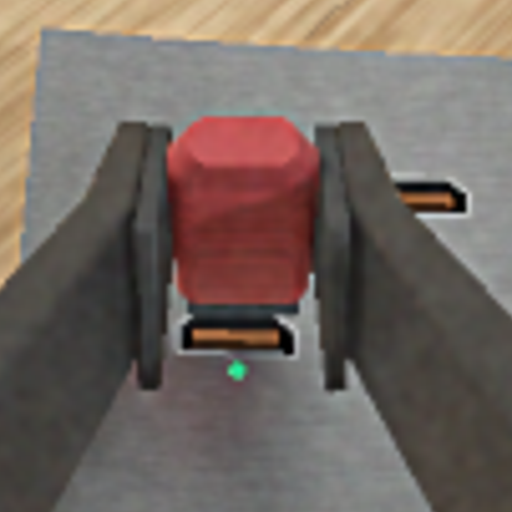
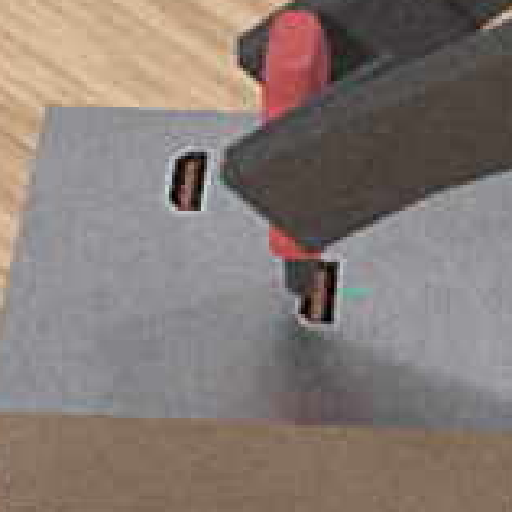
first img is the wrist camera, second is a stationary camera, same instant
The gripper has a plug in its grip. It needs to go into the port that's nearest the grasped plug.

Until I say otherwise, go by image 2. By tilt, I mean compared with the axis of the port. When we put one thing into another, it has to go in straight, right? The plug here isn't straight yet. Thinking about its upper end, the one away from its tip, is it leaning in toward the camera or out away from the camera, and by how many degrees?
In toward the camera, 7 degrees.
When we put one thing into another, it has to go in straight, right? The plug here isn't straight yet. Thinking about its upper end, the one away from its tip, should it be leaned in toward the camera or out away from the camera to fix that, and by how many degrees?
Out away from the camera, 7 degrees.
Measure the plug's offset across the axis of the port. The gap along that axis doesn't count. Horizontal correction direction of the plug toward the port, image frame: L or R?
R
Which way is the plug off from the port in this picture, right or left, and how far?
Left, 2 mm
